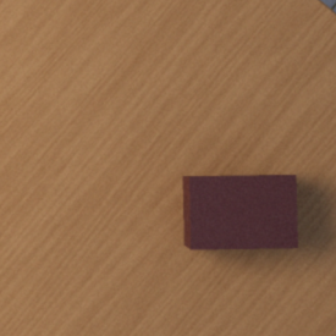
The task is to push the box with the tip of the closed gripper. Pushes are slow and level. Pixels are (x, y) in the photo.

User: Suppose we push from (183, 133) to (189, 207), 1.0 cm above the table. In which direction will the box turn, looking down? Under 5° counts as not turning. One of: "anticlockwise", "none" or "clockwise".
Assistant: anticlockwise
